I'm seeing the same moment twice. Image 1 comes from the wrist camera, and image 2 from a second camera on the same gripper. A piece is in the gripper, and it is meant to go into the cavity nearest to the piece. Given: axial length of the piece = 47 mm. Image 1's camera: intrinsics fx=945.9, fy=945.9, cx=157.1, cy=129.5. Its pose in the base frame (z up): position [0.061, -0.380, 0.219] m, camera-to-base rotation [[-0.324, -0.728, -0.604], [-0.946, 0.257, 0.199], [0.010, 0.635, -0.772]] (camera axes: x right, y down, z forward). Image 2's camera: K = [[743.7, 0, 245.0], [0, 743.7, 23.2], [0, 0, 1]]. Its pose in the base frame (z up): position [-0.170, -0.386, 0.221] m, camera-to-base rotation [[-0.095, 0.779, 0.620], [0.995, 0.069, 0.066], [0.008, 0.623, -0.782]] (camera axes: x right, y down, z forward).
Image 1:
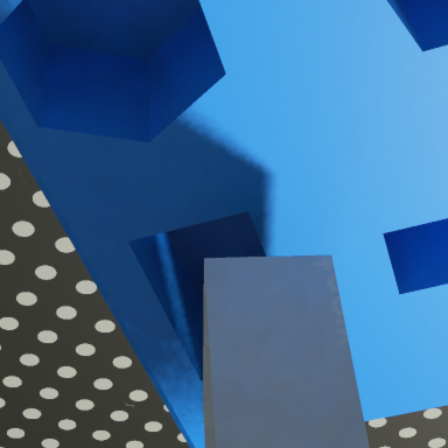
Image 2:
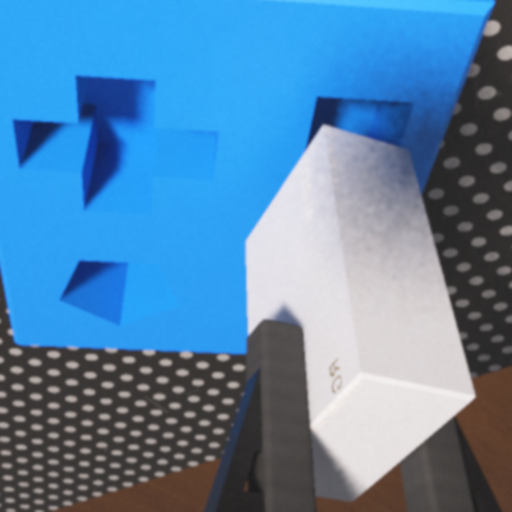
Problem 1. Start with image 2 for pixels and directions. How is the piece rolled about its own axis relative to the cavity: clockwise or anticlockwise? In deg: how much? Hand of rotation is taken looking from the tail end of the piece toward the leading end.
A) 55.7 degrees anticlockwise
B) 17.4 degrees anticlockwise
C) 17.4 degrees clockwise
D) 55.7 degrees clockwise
C

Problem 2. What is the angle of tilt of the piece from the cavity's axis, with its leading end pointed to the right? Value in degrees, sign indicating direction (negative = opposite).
-1.1

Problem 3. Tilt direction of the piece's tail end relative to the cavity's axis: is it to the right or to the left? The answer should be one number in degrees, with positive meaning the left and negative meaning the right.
-1.1

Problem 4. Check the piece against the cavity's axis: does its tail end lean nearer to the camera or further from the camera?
Nearer

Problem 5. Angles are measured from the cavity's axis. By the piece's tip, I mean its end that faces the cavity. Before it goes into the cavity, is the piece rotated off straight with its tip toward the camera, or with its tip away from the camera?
It's rotated with its tip away from the camera.
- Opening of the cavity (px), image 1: [222, 303]
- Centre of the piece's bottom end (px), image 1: [261, 332]
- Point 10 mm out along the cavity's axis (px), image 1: [226, 354]
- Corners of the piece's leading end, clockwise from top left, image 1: [207, 257], [327, 254], [307, 396], [205, 398]
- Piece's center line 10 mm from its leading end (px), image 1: [268, 389]
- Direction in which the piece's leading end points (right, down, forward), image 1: [-0.01, -0.66, 0.75]
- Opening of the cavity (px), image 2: [348, 164]
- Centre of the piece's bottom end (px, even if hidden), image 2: [322, 196]
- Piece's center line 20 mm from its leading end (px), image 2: [334, 284]
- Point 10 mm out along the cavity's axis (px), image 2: [354, 203]
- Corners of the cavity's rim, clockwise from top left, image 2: [316, 96], [414, 102], [375, 221], [290, 217]
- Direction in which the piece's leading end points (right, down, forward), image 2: [-0.02, -0.60, 0.80]
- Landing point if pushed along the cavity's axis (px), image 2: [319, 165]
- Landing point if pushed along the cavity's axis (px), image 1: [256, 292]

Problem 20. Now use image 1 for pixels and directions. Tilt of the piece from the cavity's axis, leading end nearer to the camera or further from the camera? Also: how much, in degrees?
2.0 degrees nearer

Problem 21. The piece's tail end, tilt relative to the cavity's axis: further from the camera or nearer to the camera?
Further
